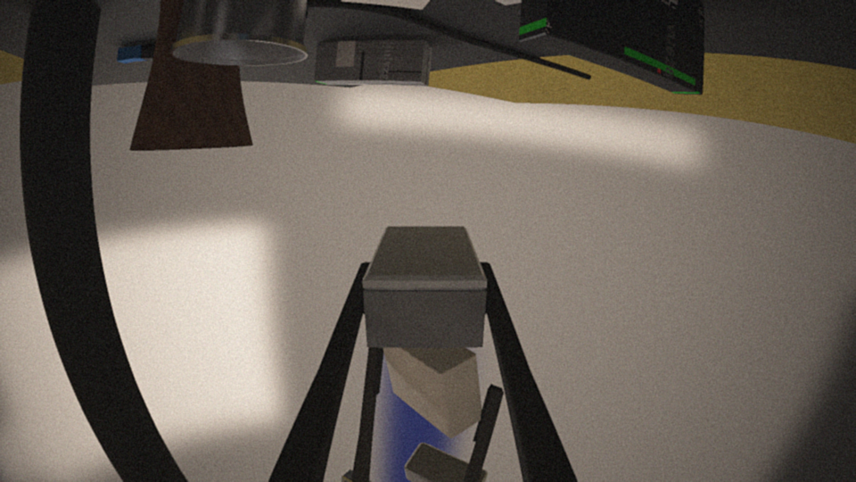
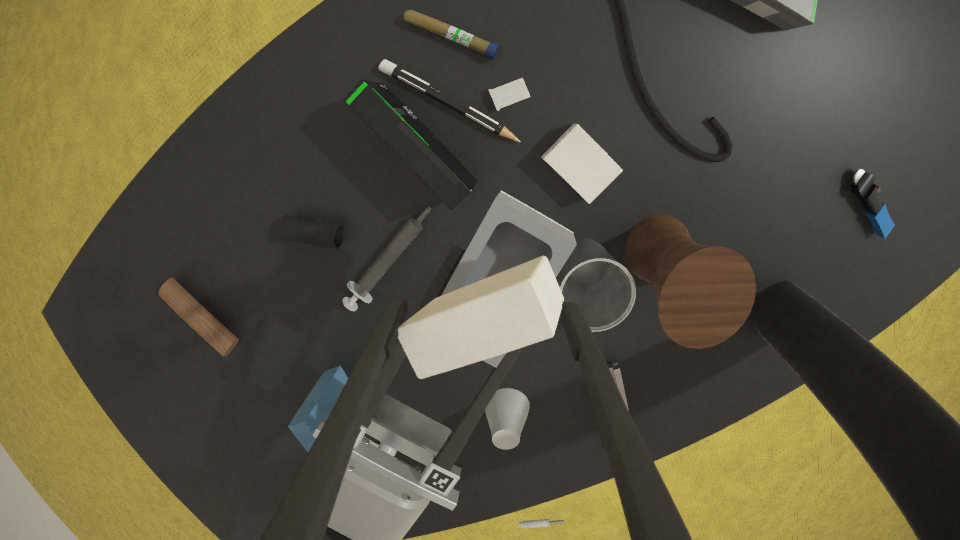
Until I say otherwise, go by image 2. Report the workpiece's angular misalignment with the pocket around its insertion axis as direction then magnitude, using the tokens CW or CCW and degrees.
CW 36

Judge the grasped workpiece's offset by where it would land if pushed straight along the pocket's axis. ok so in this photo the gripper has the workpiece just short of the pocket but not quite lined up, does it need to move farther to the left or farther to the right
farther to the left

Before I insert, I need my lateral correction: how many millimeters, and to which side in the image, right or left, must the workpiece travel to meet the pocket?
1.5 mm, left

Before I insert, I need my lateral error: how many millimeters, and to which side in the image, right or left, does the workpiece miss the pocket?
1.5 mm, right

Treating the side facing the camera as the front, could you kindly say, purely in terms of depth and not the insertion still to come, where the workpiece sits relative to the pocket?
In front of it

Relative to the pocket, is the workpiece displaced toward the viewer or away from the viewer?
Toward the viewer

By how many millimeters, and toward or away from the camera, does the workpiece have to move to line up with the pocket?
3.0 mm away from the camera.

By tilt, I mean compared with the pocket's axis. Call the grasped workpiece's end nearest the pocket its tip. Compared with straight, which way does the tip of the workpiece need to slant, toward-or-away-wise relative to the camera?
Toward the camera

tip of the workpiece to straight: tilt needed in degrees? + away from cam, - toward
-2°

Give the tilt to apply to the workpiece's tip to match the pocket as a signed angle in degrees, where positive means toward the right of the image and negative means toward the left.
-8°

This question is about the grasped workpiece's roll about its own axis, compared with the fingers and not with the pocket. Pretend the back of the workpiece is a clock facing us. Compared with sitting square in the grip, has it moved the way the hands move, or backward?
It has moved backward, 25°.

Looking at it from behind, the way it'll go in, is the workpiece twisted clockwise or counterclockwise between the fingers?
counterclockwise

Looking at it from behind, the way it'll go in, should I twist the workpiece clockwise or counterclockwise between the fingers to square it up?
clockwise
